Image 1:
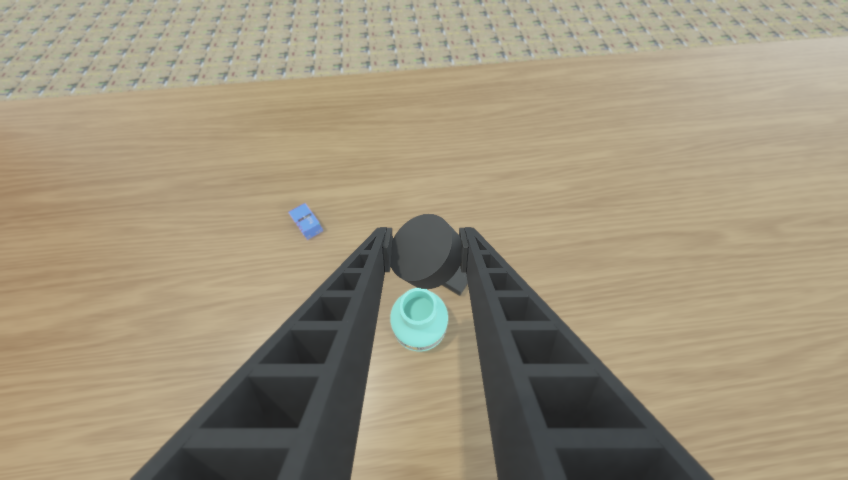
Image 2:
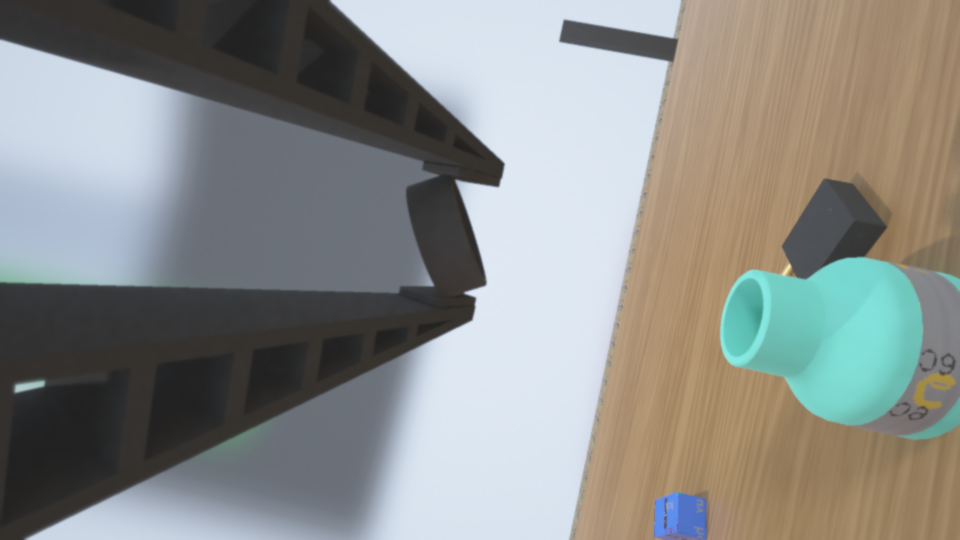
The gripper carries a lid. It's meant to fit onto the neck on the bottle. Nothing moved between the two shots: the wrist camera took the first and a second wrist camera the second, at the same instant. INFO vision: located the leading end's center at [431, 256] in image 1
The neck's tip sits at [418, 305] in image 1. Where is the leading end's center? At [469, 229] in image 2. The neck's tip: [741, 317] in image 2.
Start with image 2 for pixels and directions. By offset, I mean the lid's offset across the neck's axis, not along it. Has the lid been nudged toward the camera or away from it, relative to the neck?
Toward it
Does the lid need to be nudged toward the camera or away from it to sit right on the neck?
Away from it
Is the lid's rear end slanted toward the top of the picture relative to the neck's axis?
No
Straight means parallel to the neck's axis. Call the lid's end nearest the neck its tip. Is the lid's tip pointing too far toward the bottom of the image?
No
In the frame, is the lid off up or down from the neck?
up
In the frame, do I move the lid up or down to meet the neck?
down
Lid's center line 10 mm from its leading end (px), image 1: [420, 247]
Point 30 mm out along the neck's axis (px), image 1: [416, 287]
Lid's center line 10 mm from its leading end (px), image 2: [431, 241]
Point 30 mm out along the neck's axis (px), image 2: [621, 291]
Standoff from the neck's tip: 71 mm
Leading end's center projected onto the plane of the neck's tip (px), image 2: [753, 288]
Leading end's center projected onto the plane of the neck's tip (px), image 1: [430, 308]
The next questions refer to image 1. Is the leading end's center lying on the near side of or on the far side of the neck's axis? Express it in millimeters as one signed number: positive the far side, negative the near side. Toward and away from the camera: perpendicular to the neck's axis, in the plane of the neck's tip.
-2
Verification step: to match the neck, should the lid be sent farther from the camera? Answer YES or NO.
YES
